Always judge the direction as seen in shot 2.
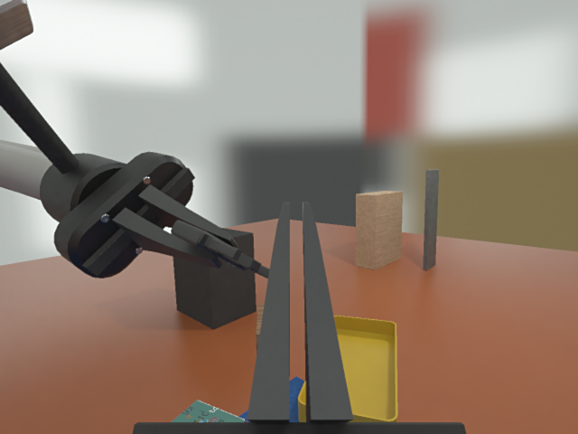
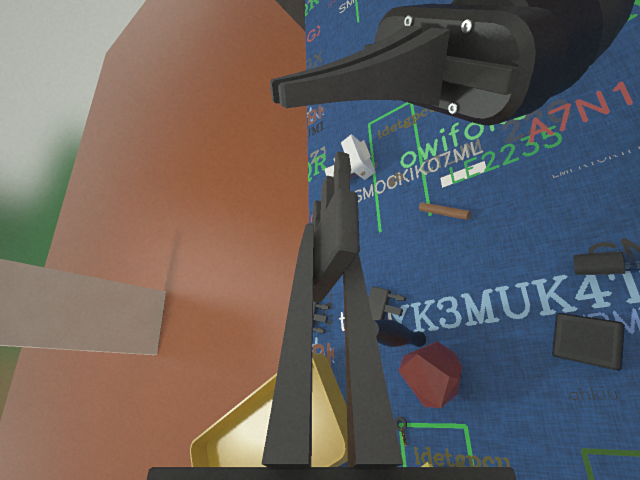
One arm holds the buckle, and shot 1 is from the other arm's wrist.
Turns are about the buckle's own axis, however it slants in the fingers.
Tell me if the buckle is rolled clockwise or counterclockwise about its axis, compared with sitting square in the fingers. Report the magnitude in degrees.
Clockwise, 16.7°
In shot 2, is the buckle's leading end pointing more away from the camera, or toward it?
Away
